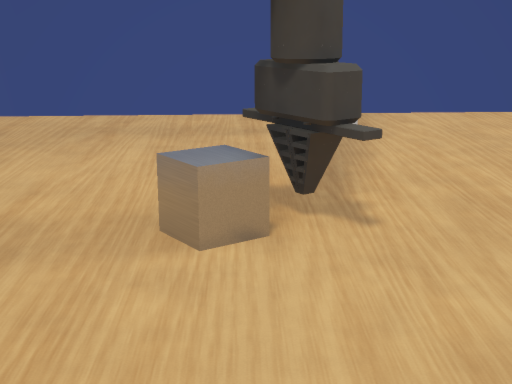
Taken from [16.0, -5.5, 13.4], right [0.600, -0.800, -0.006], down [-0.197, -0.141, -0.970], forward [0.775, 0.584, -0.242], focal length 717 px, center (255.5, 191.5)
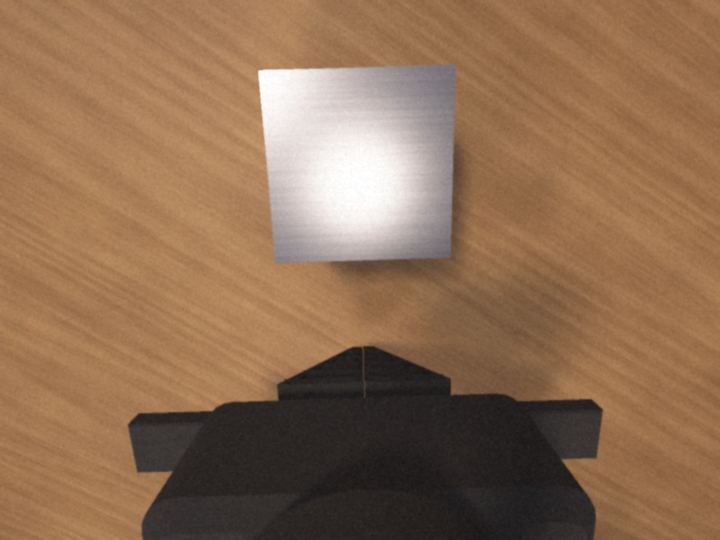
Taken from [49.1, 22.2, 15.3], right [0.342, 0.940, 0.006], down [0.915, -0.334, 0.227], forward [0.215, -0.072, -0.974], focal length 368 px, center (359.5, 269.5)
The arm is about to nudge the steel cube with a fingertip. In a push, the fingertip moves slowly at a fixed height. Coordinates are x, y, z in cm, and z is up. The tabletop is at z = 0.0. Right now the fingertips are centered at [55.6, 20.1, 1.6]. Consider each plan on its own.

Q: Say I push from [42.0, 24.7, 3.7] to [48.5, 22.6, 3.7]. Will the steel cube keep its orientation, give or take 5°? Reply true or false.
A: true

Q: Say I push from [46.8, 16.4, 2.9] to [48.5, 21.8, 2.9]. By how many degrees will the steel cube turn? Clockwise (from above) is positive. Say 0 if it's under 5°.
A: 0

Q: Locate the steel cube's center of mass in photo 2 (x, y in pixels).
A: [359, 172]

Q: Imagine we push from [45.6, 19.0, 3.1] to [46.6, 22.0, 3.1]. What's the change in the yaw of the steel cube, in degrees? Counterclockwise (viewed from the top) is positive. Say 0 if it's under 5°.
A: -23

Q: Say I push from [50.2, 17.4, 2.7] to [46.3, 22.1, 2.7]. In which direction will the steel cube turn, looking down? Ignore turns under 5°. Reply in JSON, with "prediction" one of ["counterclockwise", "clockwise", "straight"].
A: {"prediction": "clockwise"}

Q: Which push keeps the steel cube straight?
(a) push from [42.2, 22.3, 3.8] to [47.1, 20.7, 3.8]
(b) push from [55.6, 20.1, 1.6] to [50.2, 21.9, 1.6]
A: (b)

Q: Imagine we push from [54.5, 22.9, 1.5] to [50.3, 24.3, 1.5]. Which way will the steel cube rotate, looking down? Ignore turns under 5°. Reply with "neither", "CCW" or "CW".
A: CCW

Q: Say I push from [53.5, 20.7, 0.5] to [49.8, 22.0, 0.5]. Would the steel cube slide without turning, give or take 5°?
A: Yes.

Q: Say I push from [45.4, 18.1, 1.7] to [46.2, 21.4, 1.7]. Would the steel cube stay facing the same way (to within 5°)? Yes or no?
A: No

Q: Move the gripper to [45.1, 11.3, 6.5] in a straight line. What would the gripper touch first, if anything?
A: Nothing

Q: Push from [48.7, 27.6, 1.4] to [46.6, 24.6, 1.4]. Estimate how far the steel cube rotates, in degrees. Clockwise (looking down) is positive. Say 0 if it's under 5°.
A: -35

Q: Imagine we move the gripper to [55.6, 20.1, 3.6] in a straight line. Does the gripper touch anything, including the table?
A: No

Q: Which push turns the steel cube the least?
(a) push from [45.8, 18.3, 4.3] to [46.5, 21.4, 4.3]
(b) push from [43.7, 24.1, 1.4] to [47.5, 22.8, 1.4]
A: (b)
